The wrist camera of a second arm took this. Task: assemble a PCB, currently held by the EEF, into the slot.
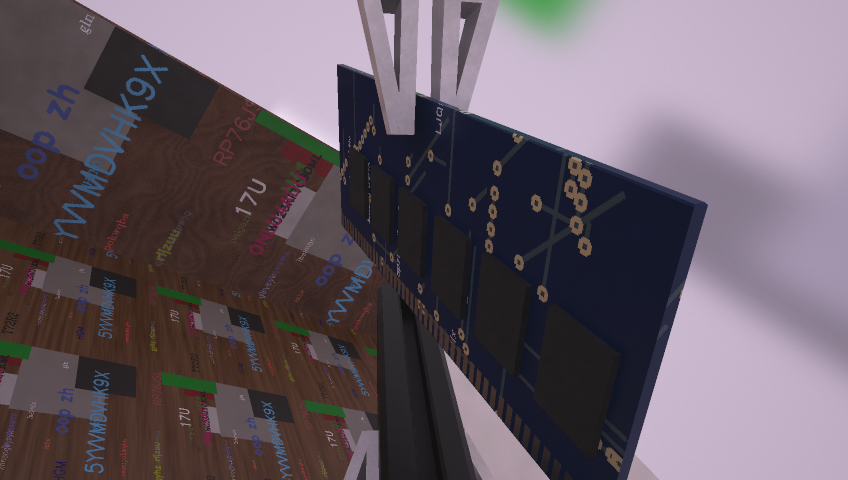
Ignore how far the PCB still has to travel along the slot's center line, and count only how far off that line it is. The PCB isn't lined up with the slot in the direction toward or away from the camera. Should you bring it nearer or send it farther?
Farther
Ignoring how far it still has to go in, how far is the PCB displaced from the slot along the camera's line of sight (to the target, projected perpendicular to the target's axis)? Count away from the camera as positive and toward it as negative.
-6.9 mm
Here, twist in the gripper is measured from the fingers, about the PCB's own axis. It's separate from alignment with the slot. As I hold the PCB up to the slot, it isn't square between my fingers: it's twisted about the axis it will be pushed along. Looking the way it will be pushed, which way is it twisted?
Counterclockwise
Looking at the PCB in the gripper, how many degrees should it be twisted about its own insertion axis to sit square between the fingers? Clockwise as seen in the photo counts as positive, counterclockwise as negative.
17°
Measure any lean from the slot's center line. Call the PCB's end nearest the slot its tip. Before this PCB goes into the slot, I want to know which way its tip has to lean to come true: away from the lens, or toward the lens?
Toward the lens
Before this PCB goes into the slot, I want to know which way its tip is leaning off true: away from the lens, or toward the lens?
Away from the lens
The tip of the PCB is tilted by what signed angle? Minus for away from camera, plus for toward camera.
-7°
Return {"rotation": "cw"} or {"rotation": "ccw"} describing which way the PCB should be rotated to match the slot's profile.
{"rotation": "cw"}
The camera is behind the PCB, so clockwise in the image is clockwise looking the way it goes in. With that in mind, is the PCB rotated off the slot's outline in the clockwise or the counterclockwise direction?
It's rotated off in the counterclockwise direction.
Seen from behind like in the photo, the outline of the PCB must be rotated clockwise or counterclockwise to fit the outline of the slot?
clockwise
